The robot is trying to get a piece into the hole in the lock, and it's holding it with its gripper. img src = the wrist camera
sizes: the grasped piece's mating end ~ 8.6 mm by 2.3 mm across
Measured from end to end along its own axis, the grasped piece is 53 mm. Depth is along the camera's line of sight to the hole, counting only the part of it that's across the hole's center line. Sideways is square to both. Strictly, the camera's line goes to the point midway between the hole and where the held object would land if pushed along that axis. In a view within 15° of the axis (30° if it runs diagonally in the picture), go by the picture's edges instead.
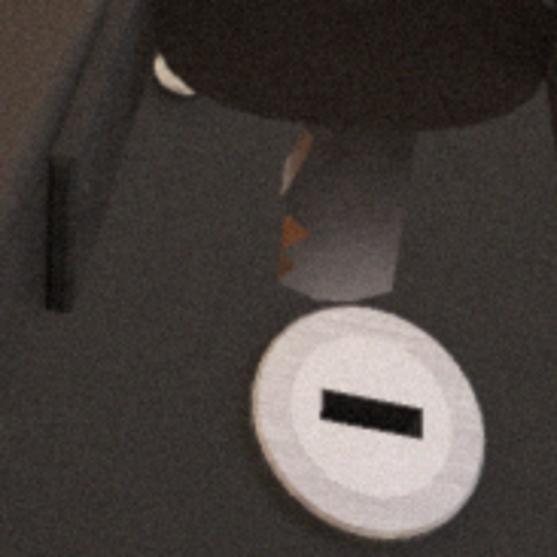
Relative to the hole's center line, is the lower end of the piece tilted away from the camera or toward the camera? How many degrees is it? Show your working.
Lower end at (333, 285)
30 mm back along its center line: (346, 111)
If it were straight, that would be at (474, 34)
The difference has a component of 112.8 px toward the camera
At about 11.71 px/mm, that's 112.8 / 11.71 = 9.6 mm
Its tail end leans asin(9.6 / 30) = 19° that way, so its lower end points away from the camera
So: 19 deg away

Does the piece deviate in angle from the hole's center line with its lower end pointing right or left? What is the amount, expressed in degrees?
8 deg right

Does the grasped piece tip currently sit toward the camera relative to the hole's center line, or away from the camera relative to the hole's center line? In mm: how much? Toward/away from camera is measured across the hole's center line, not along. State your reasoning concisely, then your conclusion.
Lower end at (333, 285), hole at (371, 414)
Gap along the axis ≈ 23.9 mm
Pushed straight in, it lands at (246, 438)
Its miss has a component of 91.8 px toward the camera
Scale that way ≈ 10.49 px/mm
Offset = 91.8 / 10.49 = 8.8 mm
So: 8.8 mm toward

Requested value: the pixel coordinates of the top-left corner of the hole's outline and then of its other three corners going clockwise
(321, 388), (422, 408), (422, 440), (319, 420)

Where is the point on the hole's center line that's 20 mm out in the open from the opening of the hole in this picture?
(451, 290)

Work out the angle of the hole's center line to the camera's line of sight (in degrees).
34
